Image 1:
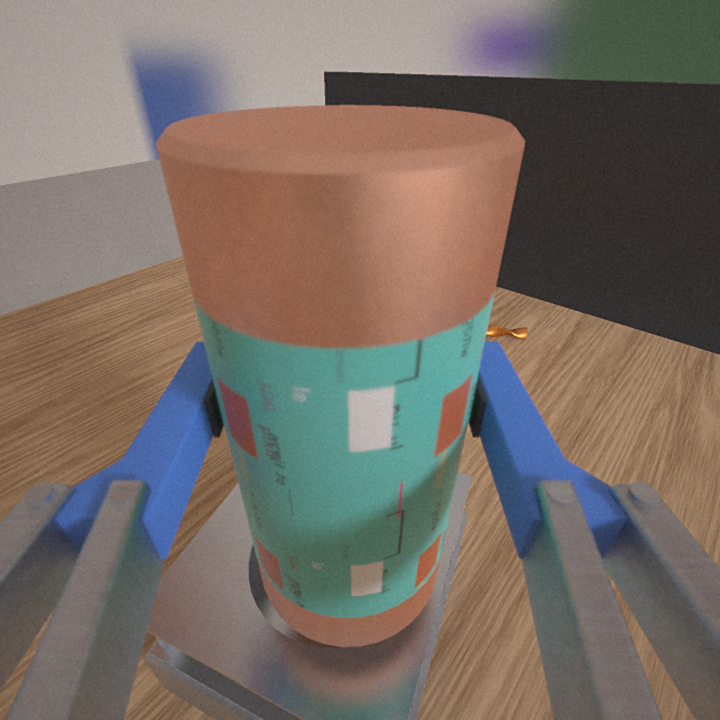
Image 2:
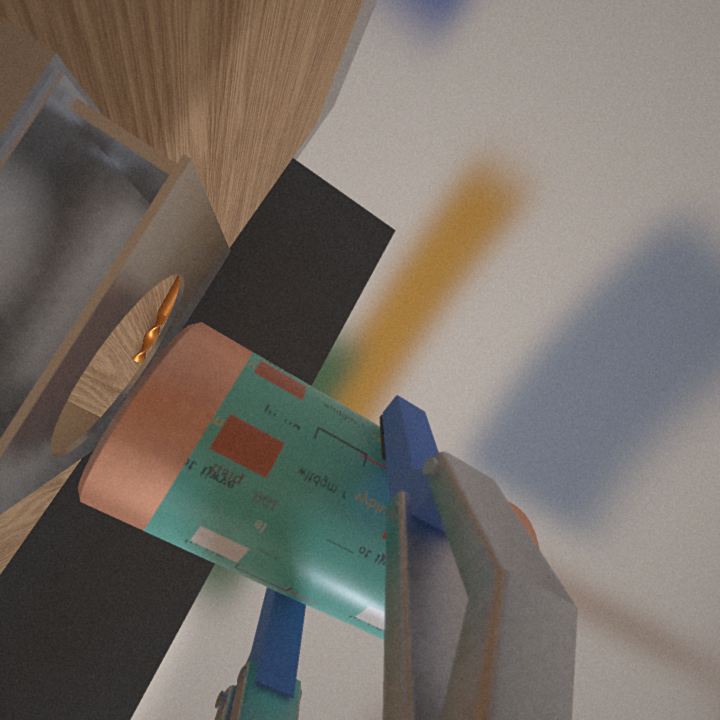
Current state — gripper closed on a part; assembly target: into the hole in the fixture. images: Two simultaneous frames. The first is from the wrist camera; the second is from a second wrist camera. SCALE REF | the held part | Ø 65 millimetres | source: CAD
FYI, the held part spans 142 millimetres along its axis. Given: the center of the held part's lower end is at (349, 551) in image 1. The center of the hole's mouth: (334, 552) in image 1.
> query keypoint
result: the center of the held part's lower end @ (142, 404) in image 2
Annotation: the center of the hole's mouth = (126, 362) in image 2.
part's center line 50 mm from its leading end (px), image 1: (348, 460)
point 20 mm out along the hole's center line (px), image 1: (332, 523)
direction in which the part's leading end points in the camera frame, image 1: [0.00, 0.81, 0.58]
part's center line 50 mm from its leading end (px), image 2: (276, 474)
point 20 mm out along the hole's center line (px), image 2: (182, 392)
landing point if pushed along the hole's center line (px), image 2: (108, 386)
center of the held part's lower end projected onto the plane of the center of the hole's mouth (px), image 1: (349, 568)
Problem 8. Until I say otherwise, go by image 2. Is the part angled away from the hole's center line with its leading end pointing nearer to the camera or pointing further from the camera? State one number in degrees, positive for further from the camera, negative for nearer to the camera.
0
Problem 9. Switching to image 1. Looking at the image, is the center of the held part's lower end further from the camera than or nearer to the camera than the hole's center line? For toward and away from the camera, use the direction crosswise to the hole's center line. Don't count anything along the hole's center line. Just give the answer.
nearer
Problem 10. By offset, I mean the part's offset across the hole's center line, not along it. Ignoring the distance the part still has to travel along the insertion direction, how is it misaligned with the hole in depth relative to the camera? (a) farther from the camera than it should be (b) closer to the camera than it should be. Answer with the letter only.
b
